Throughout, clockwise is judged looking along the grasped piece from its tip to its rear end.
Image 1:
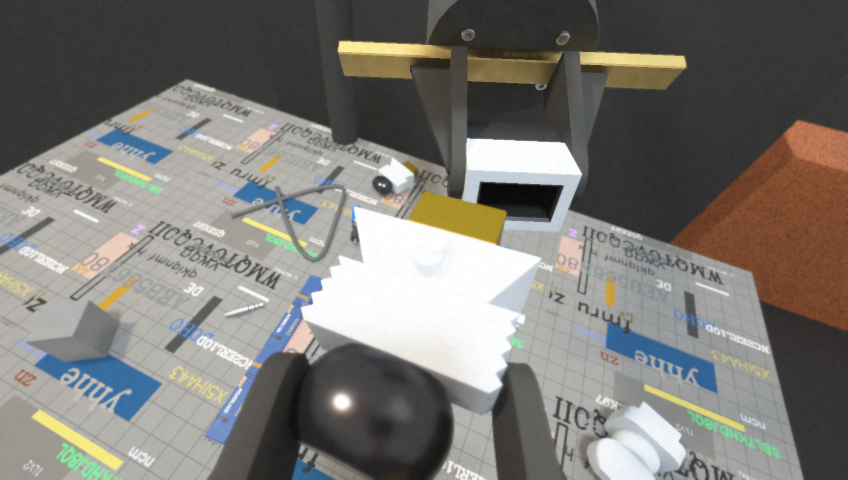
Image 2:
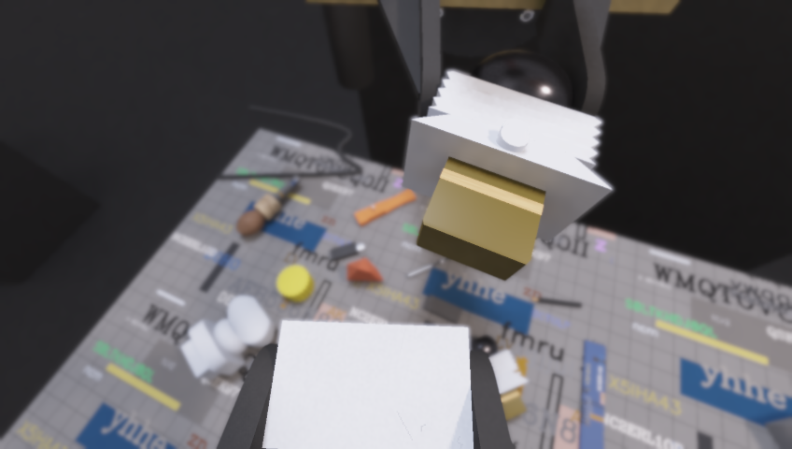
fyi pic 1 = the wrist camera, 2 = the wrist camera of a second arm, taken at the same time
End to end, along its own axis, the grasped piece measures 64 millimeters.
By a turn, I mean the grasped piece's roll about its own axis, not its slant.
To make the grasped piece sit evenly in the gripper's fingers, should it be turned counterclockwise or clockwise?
Counterclockwise
